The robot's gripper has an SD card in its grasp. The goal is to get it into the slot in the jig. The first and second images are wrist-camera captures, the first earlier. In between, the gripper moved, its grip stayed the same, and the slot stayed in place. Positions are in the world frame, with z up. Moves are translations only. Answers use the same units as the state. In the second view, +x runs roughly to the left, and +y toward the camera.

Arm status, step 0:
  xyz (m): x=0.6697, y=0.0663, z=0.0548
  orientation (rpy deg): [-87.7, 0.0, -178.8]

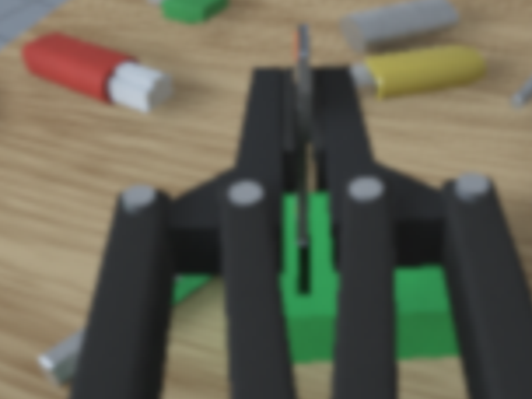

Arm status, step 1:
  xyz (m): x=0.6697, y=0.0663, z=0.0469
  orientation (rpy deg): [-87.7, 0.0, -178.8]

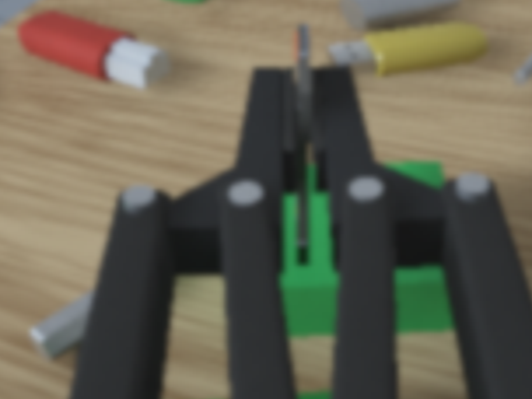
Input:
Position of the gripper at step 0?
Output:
x=0.6697, y=0.0663, z=0.0548
